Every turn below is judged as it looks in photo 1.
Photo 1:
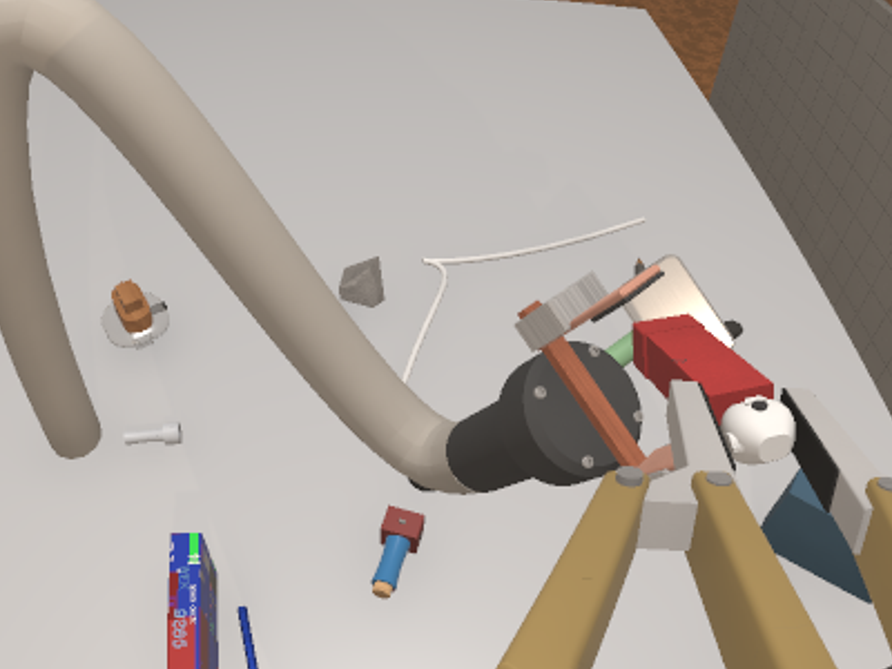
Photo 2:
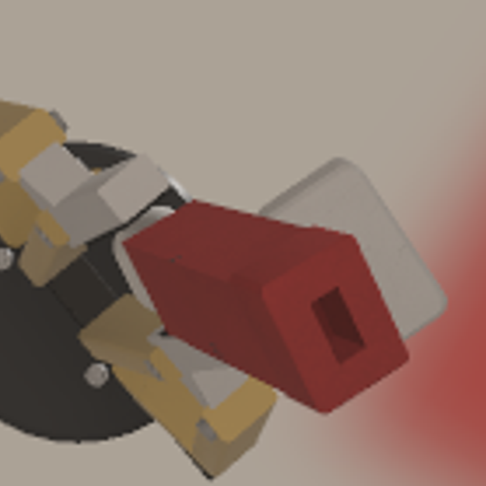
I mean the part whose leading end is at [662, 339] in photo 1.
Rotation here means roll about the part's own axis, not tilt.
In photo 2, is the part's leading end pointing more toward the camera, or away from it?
Toward

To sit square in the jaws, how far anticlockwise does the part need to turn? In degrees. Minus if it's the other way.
-10
